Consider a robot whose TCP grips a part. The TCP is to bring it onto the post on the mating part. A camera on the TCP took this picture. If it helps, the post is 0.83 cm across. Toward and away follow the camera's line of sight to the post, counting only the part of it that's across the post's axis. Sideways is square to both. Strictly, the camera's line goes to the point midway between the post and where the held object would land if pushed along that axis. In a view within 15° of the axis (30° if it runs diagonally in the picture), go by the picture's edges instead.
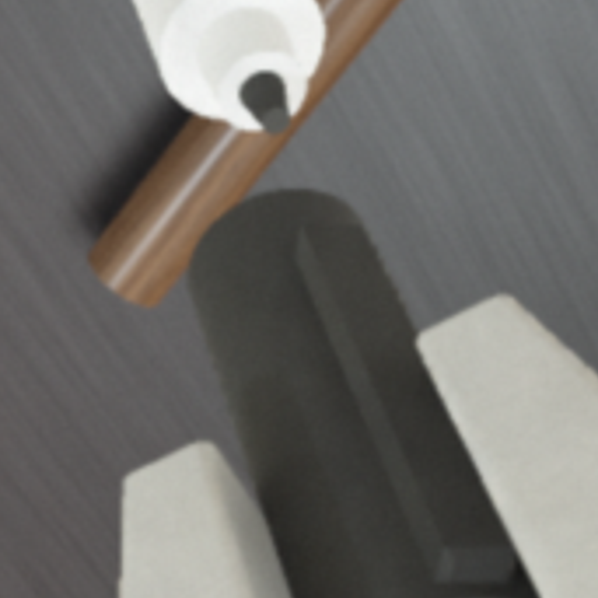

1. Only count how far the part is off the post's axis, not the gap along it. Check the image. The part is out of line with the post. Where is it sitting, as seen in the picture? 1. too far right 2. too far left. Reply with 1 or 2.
2
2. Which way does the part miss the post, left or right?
left
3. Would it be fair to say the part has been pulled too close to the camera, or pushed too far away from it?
pulled
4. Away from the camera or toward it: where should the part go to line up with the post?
Away from it
